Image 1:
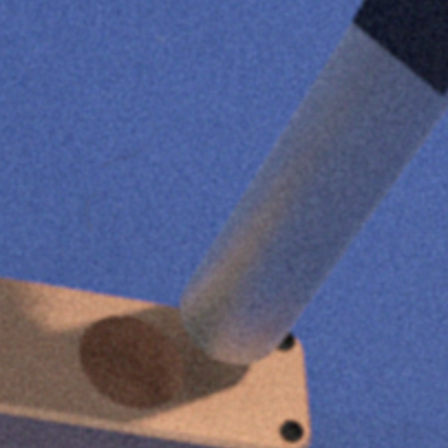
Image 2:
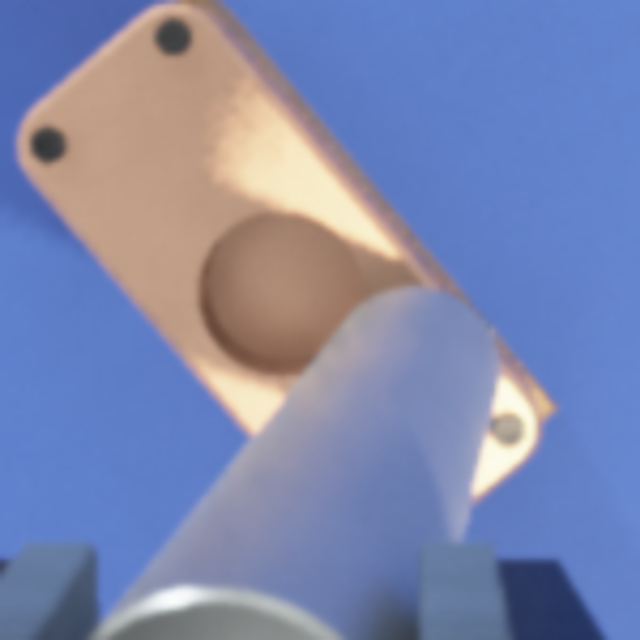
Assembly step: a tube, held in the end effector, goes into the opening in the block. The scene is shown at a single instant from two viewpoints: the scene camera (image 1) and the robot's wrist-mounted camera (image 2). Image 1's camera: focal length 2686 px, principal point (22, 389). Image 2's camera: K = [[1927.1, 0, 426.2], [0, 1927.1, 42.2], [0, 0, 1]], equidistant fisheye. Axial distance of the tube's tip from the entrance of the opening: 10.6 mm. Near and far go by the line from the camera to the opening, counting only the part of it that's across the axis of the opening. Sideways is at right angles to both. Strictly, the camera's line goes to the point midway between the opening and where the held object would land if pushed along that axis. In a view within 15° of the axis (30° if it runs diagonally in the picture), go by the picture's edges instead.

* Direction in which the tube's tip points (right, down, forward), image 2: [0.09, -0.02, 1.00]
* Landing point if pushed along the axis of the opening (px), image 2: (414, 359)
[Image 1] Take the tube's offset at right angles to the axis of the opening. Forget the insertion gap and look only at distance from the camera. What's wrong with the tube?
Too far from the camera.
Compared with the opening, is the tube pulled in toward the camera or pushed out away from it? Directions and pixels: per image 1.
Pushed out
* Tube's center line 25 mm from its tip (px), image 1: (271, 256)
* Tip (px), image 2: (415, 371)
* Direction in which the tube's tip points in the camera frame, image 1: [-0.26, 0.46, 0.85]
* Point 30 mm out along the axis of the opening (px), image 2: (266, 324)
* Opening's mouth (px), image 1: (131, 361)
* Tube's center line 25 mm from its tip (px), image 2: (396, 409)
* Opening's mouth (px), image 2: (281, 294)
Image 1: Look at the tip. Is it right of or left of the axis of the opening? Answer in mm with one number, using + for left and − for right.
-13
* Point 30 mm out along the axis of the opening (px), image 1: (181, 281)
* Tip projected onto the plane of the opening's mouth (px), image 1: (213, 343)
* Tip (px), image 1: (231, 316)
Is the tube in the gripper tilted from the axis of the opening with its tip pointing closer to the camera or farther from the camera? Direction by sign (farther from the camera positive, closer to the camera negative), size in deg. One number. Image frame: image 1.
+5.6
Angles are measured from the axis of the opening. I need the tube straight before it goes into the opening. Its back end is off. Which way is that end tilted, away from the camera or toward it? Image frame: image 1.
Toward the camera.
